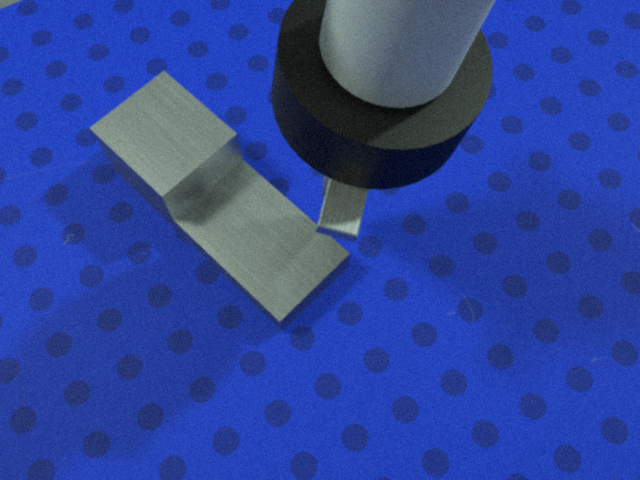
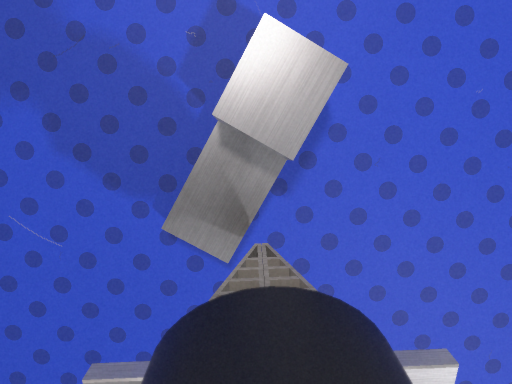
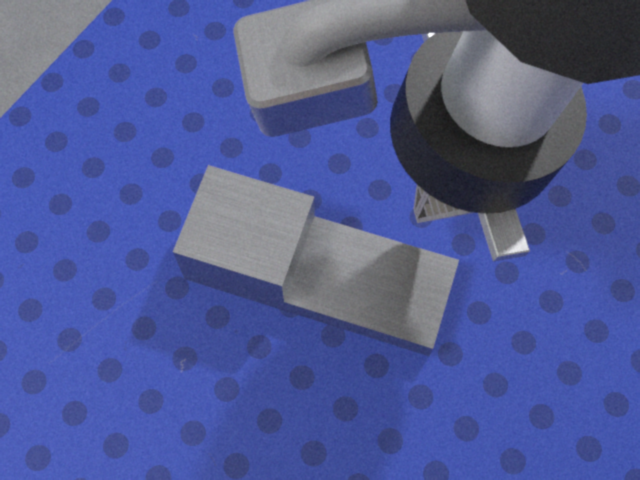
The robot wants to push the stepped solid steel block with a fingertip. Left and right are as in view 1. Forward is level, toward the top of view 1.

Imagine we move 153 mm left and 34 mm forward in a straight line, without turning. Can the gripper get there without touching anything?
No.
